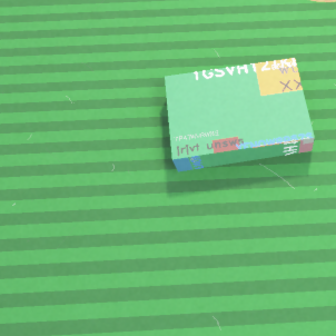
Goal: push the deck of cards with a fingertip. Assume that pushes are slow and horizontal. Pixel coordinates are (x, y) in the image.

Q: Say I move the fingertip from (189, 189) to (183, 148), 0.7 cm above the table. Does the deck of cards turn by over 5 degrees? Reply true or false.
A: true

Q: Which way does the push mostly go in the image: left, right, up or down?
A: up
